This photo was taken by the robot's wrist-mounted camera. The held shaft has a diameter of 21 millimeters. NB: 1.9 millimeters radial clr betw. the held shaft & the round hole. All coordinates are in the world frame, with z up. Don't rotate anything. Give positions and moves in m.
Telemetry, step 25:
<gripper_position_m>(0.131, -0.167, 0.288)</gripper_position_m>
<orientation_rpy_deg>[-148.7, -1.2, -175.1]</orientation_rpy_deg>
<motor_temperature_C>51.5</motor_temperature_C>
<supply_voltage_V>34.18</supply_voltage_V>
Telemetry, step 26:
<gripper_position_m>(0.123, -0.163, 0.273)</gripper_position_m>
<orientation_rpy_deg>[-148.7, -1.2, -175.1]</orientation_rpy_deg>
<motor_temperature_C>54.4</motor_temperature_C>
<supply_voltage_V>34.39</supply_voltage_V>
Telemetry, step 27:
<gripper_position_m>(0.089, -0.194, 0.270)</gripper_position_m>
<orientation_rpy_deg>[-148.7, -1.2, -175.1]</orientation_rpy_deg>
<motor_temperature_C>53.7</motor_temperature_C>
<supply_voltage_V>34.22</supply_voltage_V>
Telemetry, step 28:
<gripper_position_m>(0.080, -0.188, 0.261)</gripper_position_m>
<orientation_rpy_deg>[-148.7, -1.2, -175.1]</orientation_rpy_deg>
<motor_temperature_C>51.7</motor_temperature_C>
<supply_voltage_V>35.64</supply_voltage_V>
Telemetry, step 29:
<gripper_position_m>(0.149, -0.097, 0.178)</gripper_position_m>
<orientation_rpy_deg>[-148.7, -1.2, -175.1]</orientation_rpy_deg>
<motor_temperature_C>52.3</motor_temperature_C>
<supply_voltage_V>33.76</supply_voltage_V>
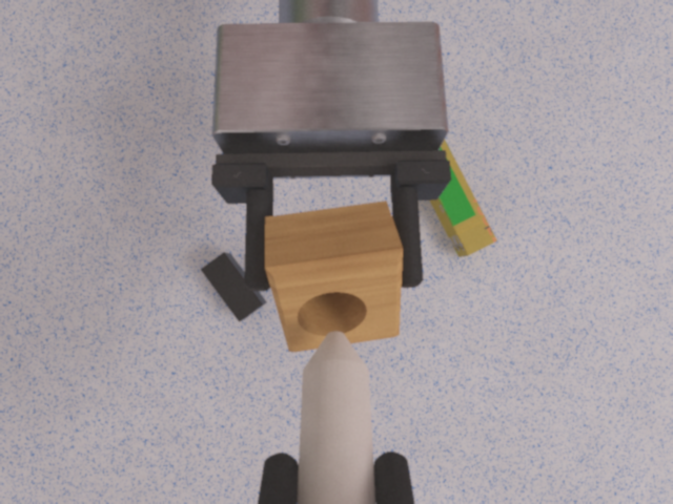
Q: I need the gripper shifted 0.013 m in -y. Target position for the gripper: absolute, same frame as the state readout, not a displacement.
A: (0.149, -0.110, 0.178)
